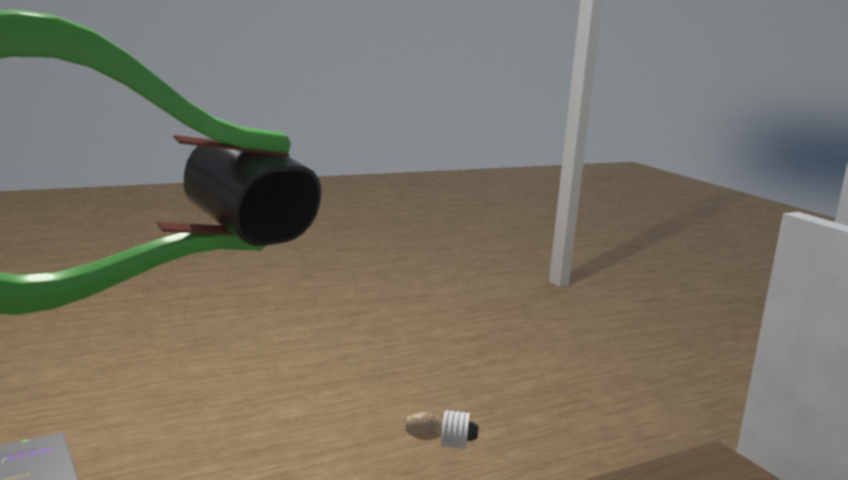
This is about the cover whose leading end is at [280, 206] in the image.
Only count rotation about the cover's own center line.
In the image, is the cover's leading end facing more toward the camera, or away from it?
toward
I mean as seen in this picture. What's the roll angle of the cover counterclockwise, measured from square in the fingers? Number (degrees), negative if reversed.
6
